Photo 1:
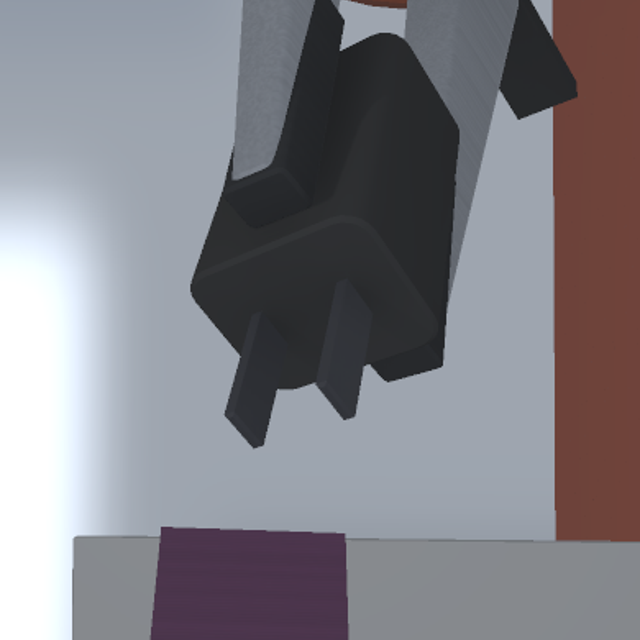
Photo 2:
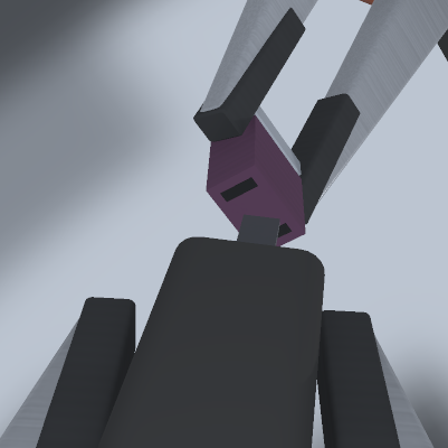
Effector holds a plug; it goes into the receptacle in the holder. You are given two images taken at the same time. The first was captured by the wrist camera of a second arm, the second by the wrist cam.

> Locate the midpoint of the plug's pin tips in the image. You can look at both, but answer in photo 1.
[288, 418]
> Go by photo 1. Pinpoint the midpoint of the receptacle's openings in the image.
[252, 560]
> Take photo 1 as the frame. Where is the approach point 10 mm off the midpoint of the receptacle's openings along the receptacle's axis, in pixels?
[254, 485]
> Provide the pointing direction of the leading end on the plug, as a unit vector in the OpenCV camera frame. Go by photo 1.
[-0.19, 0.69, -0.70]
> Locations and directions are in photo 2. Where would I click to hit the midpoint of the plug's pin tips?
[259, 250]
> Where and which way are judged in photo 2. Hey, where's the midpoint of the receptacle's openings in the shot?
[256, 212]
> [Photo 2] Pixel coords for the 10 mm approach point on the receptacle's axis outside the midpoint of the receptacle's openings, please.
[256, 244]
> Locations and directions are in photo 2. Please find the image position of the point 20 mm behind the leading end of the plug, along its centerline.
[244, 320]
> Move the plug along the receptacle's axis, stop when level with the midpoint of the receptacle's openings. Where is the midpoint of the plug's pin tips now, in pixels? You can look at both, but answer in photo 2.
[259, 193]
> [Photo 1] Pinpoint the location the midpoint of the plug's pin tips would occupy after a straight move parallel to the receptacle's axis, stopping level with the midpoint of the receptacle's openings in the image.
[286, 545]
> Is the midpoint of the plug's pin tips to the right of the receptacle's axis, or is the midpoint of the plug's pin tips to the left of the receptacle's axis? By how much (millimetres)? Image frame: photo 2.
0.6 mm right
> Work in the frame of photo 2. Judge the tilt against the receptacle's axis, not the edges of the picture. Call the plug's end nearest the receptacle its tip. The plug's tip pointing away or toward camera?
away
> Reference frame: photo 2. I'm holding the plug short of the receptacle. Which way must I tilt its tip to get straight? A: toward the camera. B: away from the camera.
A
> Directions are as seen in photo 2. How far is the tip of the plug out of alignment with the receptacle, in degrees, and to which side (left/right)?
6.6 degrees, right
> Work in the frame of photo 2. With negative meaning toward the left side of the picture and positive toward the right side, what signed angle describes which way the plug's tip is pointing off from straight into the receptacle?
+6.6°
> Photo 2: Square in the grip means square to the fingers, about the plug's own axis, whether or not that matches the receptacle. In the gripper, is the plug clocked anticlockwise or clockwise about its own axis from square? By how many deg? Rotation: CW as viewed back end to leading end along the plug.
0.4° clockwise
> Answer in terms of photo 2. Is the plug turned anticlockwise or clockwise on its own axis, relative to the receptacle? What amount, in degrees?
35.3° clockwise
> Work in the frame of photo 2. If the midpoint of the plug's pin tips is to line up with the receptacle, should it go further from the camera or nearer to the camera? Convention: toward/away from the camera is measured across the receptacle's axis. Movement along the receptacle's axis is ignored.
further
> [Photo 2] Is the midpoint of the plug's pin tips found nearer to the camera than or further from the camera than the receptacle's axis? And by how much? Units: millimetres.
4.6 mm nearer
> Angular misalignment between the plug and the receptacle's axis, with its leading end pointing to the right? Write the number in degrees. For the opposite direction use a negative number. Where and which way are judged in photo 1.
-9.0
